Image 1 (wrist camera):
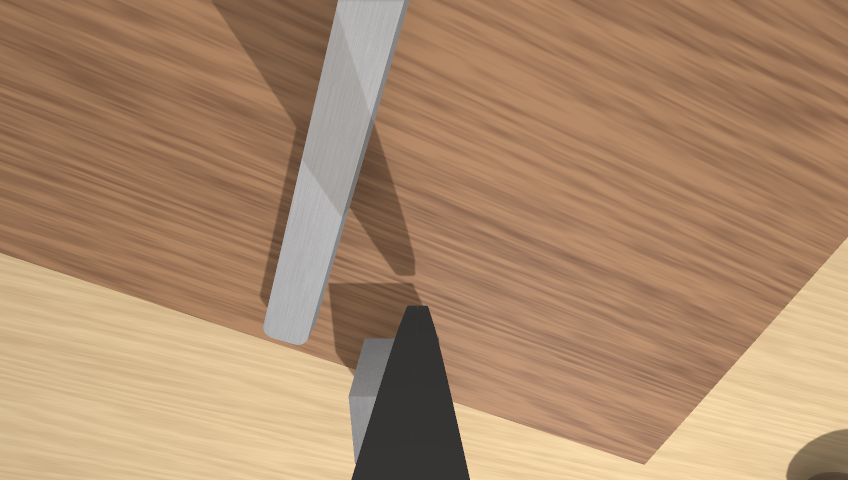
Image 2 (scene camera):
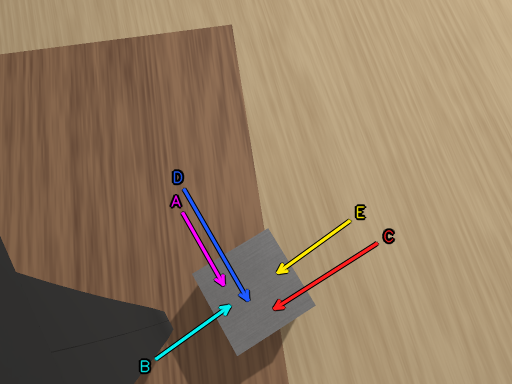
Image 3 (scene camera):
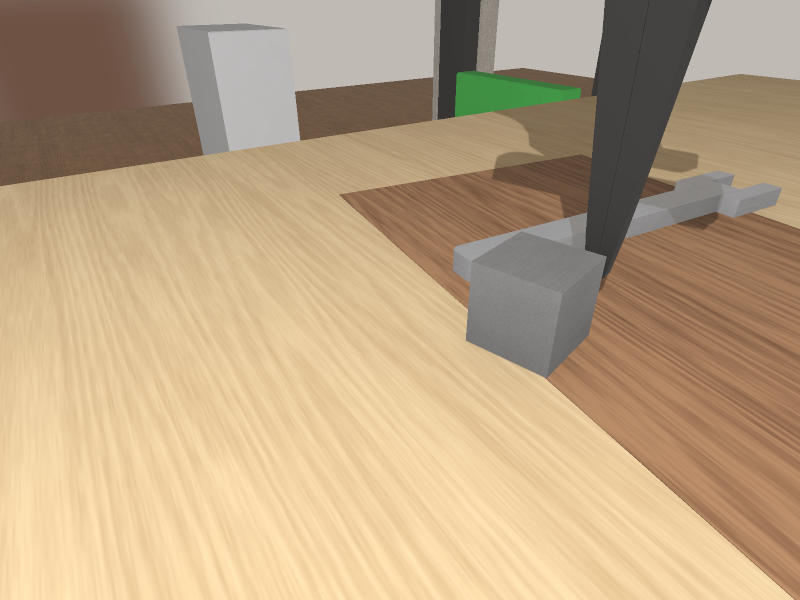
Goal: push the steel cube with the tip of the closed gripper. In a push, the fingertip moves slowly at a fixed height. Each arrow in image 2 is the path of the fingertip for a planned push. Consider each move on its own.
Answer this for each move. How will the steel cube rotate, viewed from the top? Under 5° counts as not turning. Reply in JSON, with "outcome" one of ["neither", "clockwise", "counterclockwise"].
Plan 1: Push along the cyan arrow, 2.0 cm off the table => {"outcome": "neither"}
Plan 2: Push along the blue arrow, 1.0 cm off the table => {"outcome": "counterclockwise"}
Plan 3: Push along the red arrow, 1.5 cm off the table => {"outcome": "clockwise"}
